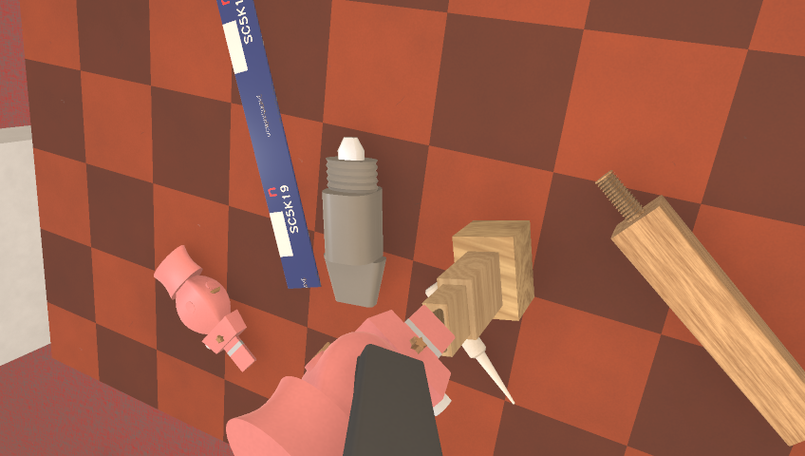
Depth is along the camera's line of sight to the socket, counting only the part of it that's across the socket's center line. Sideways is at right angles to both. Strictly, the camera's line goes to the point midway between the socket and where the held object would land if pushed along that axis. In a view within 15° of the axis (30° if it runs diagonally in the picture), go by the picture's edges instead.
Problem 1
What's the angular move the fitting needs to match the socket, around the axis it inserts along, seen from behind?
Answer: 43 degrees clockwise
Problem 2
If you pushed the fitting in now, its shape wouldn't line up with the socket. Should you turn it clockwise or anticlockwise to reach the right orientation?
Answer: Turn it clockwise.
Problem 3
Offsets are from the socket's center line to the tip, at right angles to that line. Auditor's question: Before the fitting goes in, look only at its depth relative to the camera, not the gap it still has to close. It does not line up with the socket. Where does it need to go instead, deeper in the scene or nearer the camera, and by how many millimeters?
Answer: Deeper in the scene, 8.9 mm
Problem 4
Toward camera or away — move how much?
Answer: 8.9 mm away from the camera.
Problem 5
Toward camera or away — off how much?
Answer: 8.9 mm toward the camera.
